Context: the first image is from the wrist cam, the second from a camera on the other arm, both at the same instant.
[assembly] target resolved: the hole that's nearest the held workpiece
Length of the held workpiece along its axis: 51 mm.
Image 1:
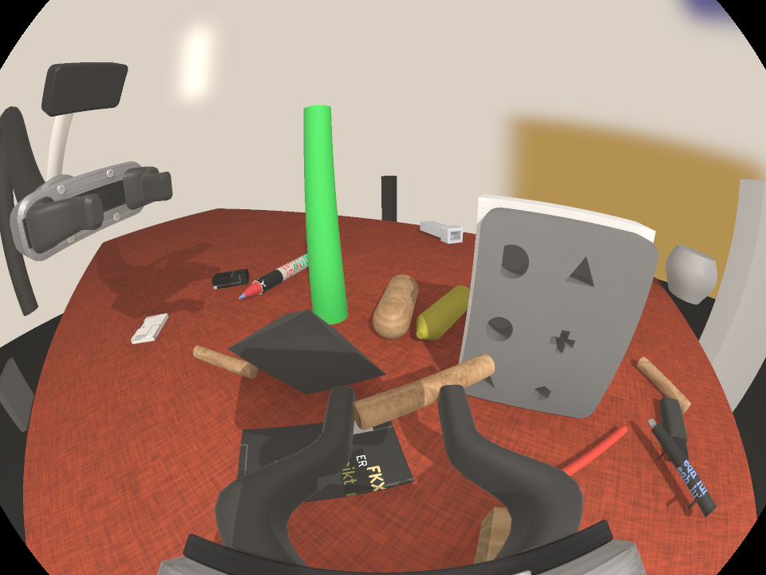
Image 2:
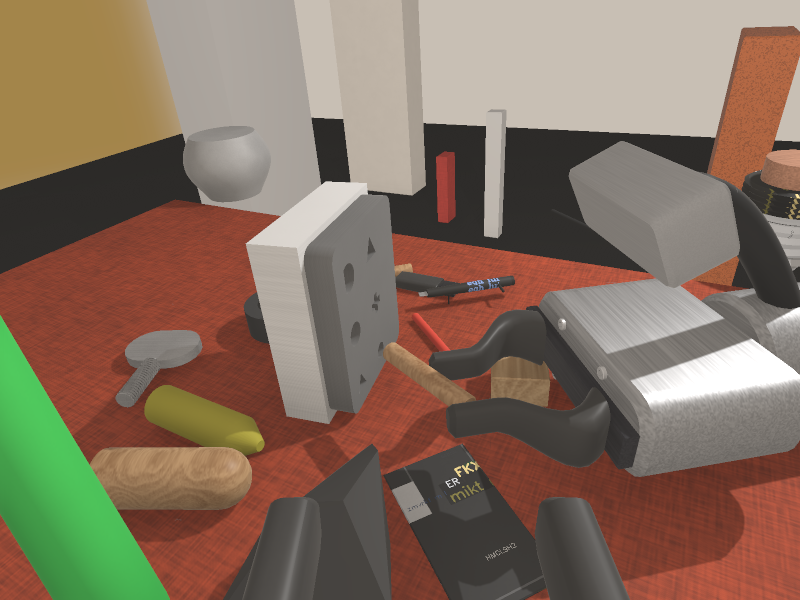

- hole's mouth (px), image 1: [499, 329]
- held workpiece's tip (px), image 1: [487, 364]
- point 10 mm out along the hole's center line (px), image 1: [496, 342]
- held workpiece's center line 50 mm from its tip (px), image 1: [360, 415]
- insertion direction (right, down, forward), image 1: [0.45, -0.37, 0.81]
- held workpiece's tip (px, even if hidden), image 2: [390, 350]
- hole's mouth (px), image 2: [355, 333]
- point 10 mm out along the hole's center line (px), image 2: [376, 336]
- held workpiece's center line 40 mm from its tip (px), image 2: [449, 392]
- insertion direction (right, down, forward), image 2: [-0.95, -0.10, 0.29]
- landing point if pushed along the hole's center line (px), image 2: [355, 346]
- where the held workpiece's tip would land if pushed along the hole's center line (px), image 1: [492, 340]
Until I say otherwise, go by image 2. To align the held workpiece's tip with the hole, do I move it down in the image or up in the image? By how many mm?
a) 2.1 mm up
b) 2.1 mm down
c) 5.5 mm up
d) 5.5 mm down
c
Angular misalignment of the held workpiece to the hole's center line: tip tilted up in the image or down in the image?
up
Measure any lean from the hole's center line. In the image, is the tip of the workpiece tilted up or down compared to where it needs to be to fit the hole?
up
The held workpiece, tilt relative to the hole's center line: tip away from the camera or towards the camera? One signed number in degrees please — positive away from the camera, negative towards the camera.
31.4
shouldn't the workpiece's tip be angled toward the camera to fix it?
yes
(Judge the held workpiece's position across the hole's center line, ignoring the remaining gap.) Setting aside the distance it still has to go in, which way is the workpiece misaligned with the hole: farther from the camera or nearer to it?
Farther
